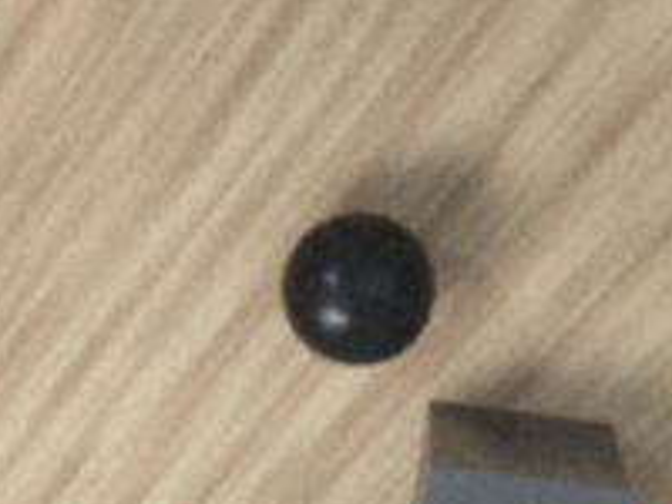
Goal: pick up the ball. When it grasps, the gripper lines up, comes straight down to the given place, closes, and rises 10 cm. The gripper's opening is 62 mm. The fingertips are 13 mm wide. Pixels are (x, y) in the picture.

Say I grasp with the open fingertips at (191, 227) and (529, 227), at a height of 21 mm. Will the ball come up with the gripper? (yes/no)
no
